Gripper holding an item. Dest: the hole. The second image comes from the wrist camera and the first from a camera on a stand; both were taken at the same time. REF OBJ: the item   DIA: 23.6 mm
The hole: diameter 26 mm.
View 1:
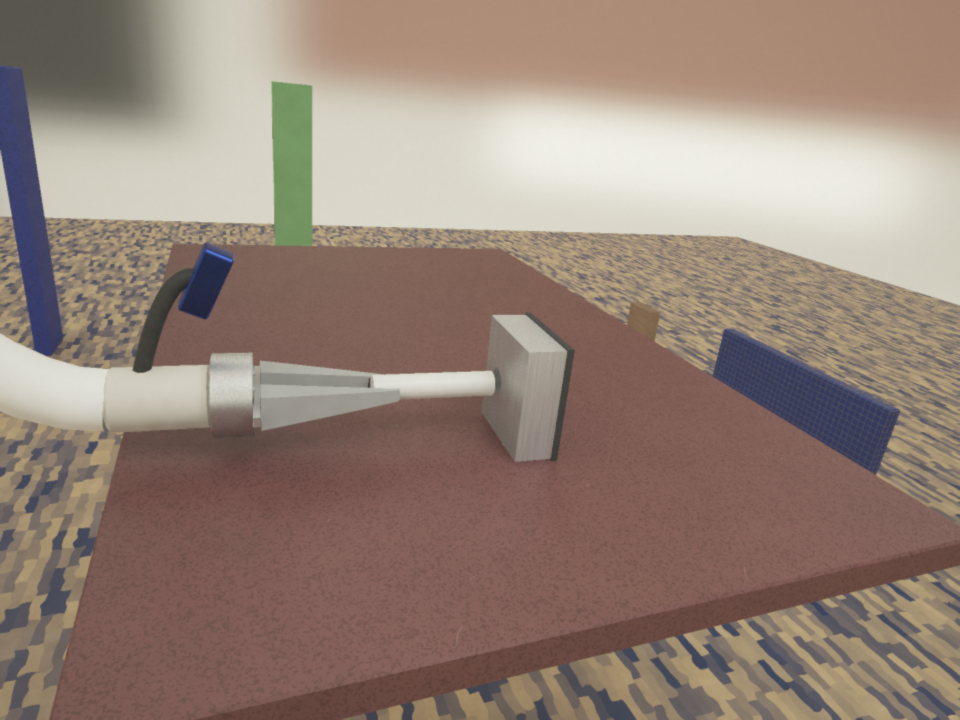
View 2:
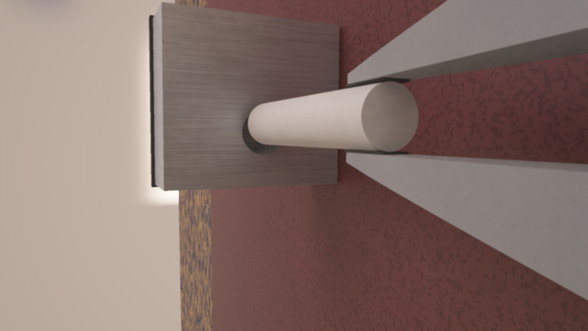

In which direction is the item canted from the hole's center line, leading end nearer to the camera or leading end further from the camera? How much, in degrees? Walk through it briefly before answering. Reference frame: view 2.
Leading end at (267, 123)
50 mm back along its center line: (305, 121)
If it were straight, that would be at (305, 121)
The difference has a component of 0.0 px nearer to the camera
At about 1.91 px/mm, that's 0.0 / 1.91 = 0.0 mm
Its back end leans asin(0.0 / 50) = 0° that way
Final answer: 0°
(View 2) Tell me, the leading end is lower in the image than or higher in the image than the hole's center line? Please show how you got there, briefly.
Leading end at (267, 123), hole at (263, 132)
Gap along the axis ≈ 7.4 mm
Pushed straight in, it lands at (263, 124)
Its miss has a component of 8.2 px toward the top of the picture
Scale that way ≈ 1.7 px/mm
Offset = 8.2 / 1.7 = 4.8 mm
Final answer: higher
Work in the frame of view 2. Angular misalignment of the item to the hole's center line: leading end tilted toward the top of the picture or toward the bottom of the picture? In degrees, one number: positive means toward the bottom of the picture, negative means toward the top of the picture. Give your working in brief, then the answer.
Leading end at (267, 123)
50 mm back along its center line: (305, 121)
If it were straight, that would be at (305, 121)
The difference has a component of 0.0 px toward the bottom of the picture
At about 2.13 px/mm, that's 0.0 / 2.13 = 0.0 mm
Its back end leans asin(0.0 / 50) = 0° that way
Final answer: 0
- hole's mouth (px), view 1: (496, 380)
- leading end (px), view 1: (490, 383)
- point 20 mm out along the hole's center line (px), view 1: (477, 381)
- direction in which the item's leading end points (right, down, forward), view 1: [0.95, -0.03, 0.32]
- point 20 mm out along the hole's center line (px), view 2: (275, 132)
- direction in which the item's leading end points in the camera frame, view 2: [-0.42, -0.06, 0.91]
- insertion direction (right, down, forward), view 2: [-0.42, -0.06, 0.91]
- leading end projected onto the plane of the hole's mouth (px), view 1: (498, 382)
